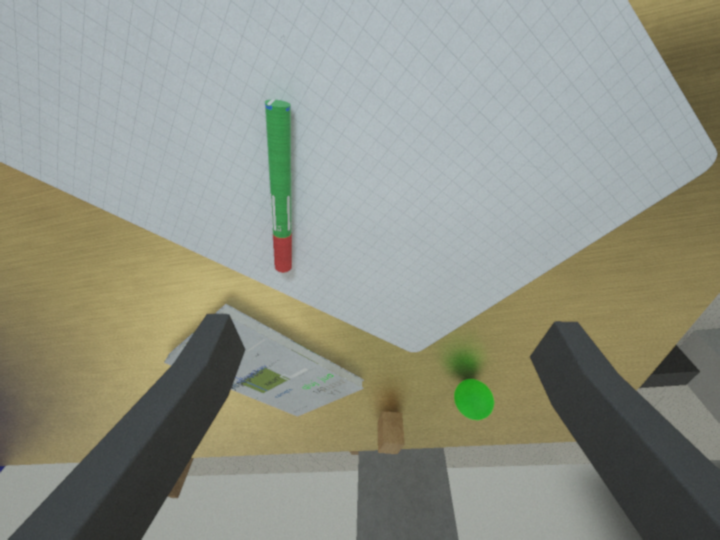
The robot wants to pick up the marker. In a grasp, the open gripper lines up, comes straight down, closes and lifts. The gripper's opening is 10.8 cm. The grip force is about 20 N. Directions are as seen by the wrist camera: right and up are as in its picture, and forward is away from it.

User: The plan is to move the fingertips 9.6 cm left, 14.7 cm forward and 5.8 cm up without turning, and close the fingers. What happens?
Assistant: It's held firmly, and lifts cleanly.

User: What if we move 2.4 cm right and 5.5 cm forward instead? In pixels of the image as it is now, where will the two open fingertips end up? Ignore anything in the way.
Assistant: (324, 311) and (522, 316)

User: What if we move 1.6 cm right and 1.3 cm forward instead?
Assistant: (291, 326) and (559, 332)

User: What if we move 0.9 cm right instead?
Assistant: (262, 333) and (565, 340)

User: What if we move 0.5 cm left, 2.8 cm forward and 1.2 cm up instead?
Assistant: (252, 294) and (491, 299)
